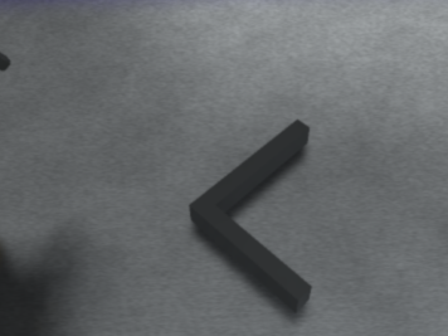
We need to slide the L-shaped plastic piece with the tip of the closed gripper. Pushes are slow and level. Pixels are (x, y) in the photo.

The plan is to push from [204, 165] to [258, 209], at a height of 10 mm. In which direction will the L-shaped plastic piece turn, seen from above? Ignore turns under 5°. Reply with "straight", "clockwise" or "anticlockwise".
straight
